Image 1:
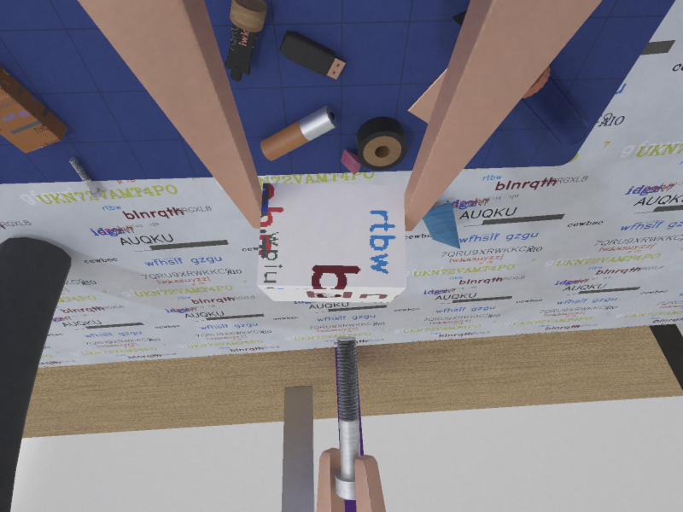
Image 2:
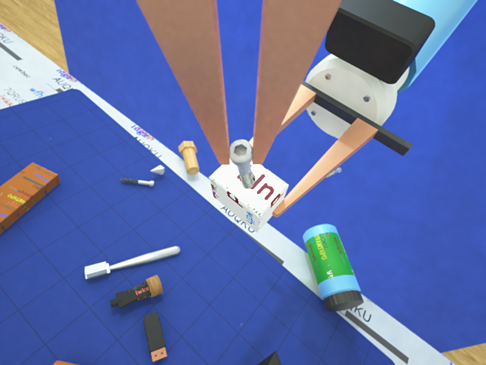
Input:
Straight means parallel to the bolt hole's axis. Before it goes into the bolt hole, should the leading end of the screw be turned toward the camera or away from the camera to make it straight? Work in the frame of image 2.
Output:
toward
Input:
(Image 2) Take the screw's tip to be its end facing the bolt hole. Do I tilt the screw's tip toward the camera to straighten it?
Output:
Yes.
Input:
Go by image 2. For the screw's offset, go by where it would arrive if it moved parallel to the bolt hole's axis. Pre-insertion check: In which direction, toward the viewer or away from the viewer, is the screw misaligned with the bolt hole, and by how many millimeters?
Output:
Toward the viewer, 9.1 mm
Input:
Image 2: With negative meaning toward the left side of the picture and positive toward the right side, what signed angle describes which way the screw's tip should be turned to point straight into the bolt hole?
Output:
-4°
